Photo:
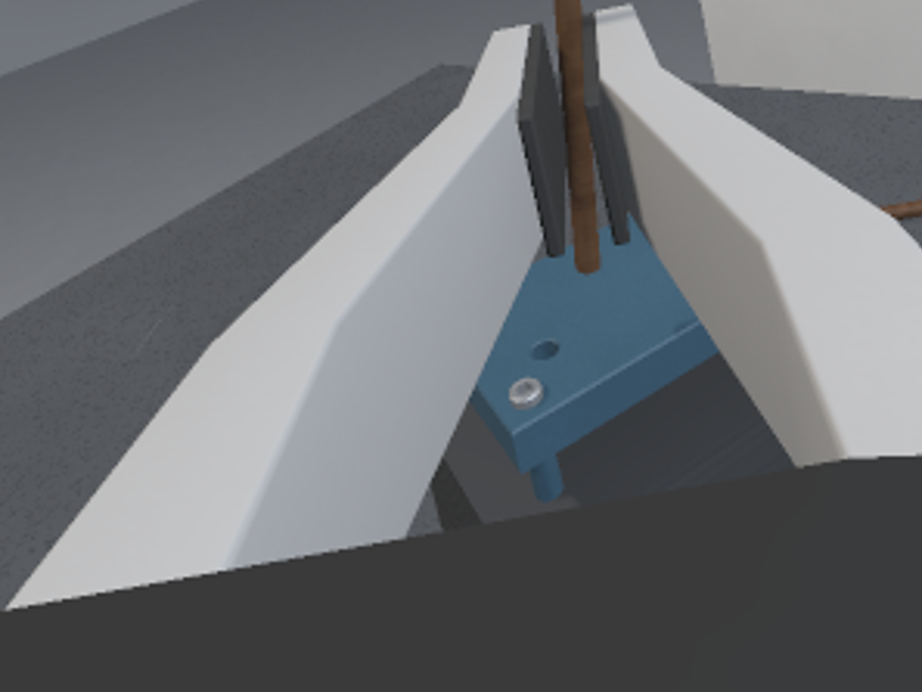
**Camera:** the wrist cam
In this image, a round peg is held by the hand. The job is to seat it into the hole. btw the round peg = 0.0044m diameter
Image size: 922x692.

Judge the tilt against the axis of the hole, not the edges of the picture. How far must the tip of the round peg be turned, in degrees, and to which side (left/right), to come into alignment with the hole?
7 degrees, right

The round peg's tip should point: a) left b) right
b

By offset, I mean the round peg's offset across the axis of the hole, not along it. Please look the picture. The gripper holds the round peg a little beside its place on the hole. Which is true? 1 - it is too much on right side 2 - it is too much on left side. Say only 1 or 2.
1

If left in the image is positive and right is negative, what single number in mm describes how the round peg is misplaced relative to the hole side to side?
-10.5 mm

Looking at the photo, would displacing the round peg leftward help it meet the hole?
Yes

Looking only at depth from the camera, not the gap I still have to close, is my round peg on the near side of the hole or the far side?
It's on the near side.

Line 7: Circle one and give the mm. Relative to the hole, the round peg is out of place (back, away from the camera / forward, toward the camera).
Forward, toward the camera, 4.8 mm

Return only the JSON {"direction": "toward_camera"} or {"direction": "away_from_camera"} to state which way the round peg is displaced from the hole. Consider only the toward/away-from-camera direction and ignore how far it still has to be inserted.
{"direction": "toward_camera"}

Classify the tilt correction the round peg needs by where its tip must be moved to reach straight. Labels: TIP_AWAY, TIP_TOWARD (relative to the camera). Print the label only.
TIP_TOWARD

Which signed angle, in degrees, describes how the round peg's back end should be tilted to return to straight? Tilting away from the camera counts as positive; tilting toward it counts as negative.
+2°

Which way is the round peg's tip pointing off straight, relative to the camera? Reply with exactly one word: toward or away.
away
